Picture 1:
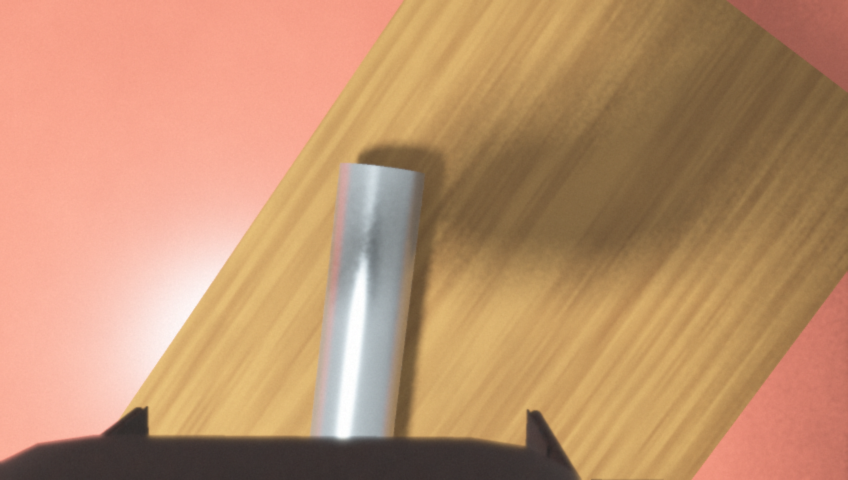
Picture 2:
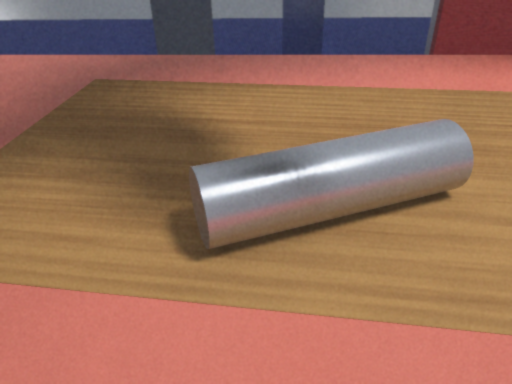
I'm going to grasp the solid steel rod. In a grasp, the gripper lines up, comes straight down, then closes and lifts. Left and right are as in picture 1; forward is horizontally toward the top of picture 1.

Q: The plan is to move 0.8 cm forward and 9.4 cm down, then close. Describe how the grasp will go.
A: It slips out of the fingers as they lift.

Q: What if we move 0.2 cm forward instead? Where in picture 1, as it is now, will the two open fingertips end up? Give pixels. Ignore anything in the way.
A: [148, 426] and [525, 428]

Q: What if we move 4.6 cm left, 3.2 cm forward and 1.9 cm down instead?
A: [16, 304] and [360, 308]

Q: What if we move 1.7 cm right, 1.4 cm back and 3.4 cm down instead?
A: [249, 429] and [552, 431]

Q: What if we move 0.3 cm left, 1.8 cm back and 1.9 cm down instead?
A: [169, 464] and [502, 465]

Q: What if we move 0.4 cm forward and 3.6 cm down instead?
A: [199, 375] and [503, 378]

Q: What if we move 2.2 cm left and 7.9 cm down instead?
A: [186, 352] and [433, 354]
